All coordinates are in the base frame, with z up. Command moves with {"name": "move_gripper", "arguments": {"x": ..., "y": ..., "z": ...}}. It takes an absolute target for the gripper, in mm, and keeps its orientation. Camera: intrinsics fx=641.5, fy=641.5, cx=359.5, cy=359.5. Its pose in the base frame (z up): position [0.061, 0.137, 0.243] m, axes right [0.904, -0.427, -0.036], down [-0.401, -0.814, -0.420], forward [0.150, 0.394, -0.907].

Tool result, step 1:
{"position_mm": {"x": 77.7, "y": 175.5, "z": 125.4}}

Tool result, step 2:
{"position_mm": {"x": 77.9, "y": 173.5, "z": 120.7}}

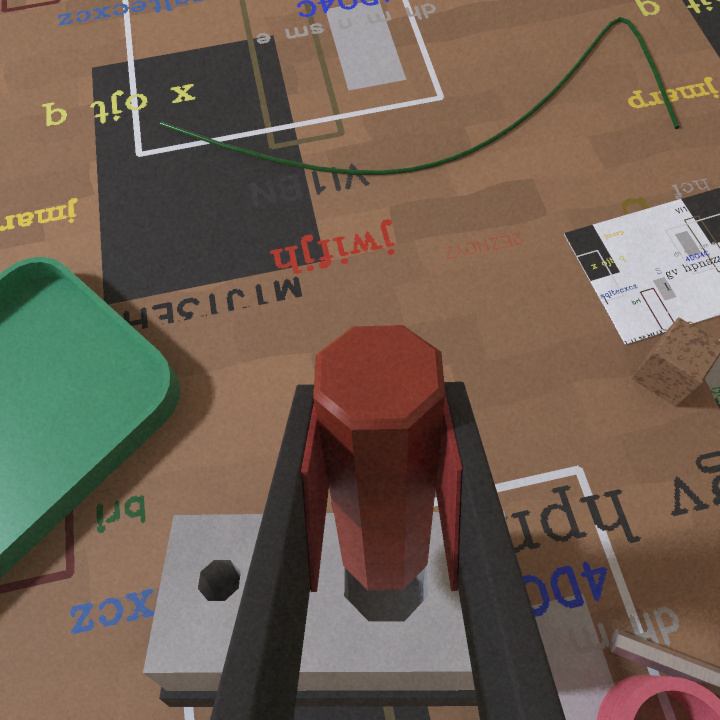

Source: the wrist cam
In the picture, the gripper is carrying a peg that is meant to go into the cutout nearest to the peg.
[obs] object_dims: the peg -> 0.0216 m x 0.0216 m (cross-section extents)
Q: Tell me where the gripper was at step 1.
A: {"x": 77.7, "y": 175.5, "z": 125.4}
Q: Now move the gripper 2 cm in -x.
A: {"name": "move_gripper", "arguments": {"x": 57.9, "y": 173.5, "z": 120.7}}
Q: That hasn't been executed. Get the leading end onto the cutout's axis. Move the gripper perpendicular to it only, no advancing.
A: {"name": "move_gripper", "arguments": {"x": 78.0, "y": 173.4, "z": 120.7}}
